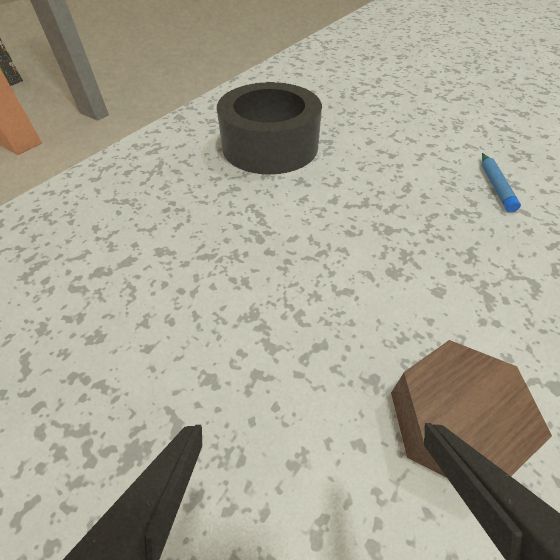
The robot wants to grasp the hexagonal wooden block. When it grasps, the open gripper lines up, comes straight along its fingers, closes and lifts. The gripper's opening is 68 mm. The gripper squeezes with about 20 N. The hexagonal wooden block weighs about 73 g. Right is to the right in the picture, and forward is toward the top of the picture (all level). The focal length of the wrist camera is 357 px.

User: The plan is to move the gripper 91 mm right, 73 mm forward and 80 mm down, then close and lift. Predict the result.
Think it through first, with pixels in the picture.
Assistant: Open fingertips: (390, 346) and (502, 346)
Their height above the table: 30 mm
Way in: clear.
The fingers overlap it by 6 mm from their tips.
They meet a corner or a slope.
That's too steep for friction to hold.
Answer: It slips out of the fingers as they lift.
